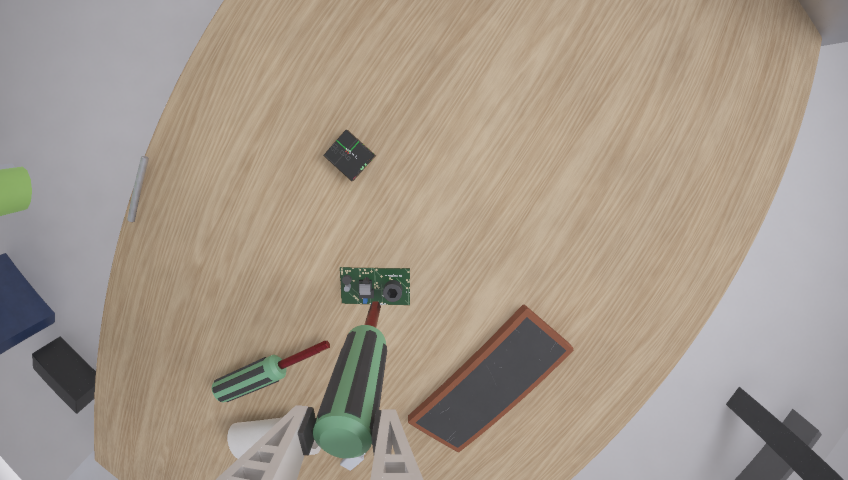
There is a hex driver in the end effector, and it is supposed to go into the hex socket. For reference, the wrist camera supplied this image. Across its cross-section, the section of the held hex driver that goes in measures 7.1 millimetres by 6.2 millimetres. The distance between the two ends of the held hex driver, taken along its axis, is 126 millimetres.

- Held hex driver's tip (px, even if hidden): (375, 305)
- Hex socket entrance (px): (392, 293)
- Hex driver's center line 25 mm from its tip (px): (371, 322)
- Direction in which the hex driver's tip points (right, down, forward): [-0.02, -0.21, 0.98]
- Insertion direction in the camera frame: [-0.01, -0.22, 0.98]
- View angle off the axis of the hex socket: 21.1°
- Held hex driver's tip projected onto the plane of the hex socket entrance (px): (379, 293)
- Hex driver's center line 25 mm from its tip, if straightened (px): (370, 322)
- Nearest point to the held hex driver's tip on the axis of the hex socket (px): (389, 305)
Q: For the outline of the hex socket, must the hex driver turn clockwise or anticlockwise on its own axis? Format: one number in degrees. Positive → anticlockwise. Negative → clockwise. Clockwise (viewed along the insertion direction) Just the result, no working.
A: 1.5
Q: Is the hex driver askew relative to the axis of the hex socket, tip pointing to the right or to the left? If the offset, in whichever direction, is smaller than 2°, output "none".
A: none
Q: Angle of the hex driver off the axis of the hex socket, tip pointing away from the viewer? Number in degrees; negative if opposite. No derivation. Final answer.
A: 0.4
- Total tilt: 0.8°
